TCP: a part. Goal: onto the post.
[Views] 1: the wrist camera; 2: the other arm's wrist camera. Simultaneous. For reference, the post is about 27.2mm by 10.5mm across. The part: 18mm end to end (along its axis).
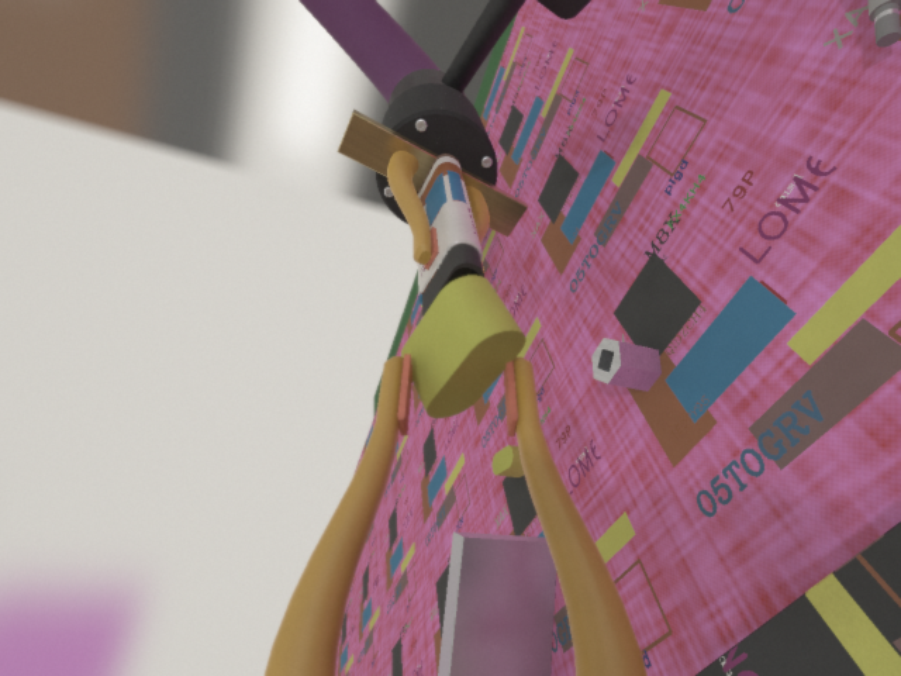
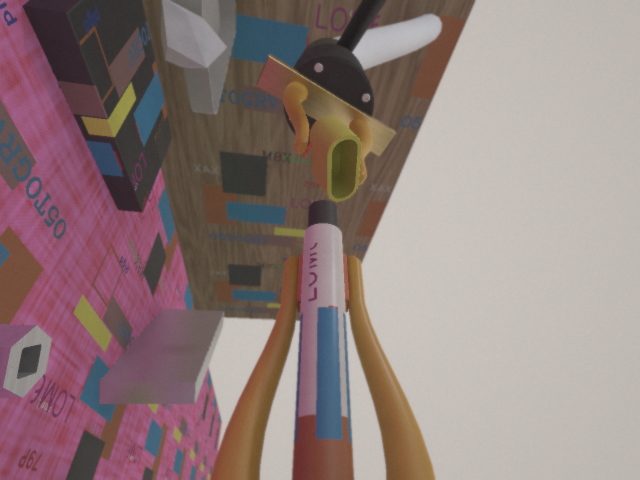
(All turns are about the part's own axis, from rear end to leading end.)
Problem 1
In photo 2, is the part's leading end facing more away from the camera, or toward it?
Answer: Toward
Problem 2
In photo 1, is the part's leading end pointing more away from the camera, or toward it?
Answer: Away
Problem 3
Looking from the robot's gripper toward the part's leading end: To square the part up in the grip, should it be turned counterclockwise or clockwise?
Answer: Counterclockwise
